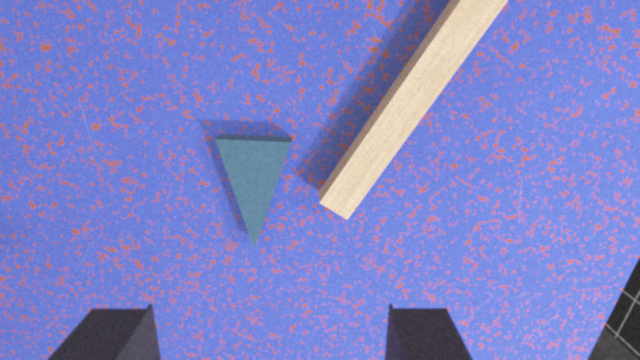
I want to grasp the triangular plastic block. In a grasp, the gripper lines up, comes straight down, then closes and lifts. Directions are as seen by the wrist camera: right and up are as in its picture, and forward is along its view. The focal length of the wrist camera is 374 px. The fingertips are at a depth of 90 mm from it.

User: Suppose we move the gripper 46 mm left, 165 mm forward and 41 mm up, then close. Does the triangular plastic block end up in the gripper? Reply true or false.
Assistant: false

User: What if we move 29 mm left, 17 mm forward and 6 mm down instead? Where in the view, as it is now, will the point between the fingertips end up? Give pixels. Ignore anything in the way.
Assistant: [177, 332]

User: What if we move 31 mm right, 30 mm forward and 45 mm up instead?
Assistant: [380, 158]

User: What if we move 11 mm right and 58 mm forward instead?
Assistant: [317, 275]

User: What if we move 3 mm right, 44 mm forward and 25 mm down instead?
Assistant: [296, 354]

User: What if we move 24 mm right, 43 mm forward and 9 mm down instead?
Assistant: [354, 311]

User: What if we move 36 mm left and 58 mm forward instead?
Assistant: [200, 275]
